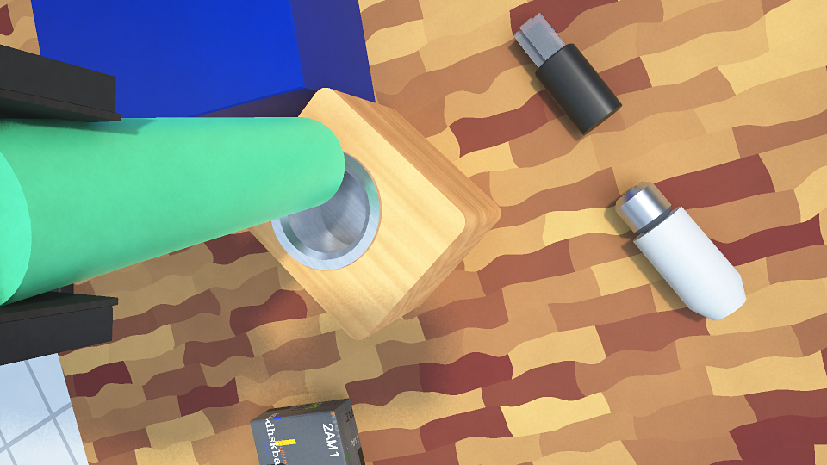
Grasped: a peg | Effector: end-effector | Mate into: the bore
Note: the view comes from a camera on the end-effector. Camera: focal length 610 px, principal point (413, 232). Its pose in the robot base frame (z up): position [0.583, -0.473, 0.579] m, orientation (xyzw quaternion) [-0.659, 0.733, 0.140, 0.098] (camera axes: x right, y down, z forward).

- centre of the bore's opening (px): (322, 209)
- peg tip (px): (303, 163)
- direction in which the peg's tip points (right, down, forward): [0.29, -0.18, 0.94]
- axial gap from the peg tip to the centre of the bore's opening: 12 mm
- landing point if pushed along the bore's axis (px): (321, 164)
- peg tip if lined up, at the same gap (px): (304, 211)

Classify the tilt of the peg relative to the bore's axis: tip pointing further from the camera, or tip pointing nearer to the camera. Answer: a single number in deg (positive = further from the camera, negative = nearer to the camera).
2

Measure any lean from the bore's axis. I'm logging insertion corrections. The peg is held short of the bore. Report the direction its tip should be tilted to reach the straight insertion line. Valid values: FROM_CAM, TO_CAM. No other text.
TO_CAM

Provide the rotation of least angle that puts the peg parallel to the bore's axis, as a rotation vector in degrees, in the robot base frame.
[-1, 6, 0]

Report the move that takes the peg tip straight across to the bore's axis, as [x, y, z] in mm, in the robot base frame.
[-14.0, 1.5, 0.0]

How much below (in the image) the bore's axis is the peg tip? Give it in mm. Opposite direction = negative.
-14

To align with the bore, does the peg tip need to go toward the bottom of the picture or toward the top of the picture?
down

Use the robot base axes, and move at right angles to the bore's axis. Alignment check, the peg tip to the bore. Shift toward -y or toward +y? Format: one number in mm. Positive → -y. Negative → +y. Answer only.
-1
